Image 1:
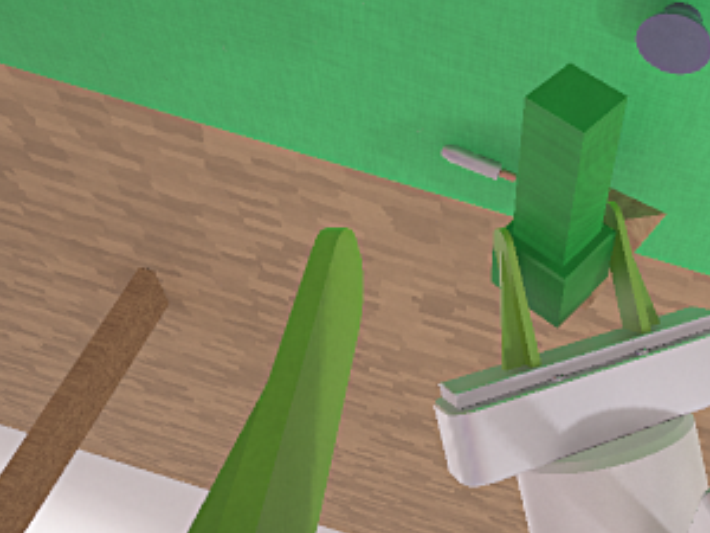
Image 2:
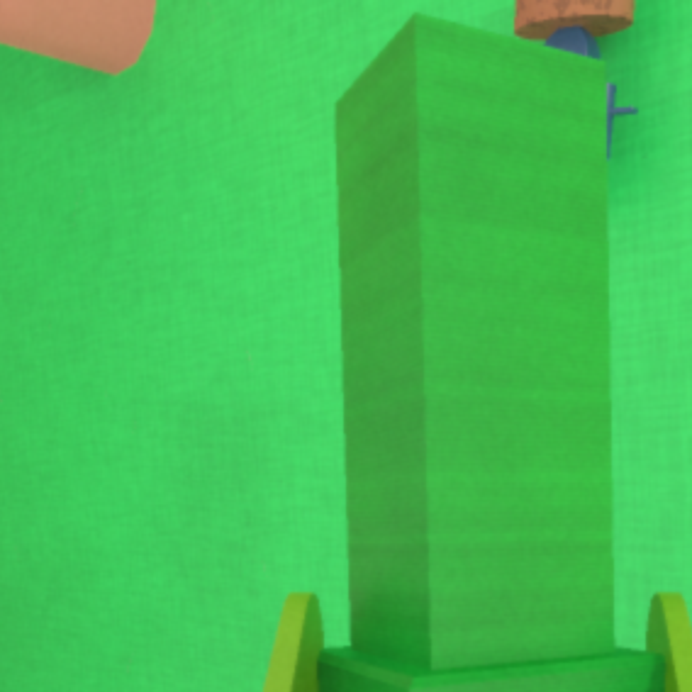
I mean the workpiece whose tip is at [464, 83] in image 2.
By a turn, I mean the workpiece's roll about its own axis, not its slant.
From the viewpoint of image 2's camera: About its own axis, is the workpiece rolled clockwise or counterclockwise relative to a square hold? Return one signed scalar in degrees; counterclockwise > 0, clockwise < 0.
-29

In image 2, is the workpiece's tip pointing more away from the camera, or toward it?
away
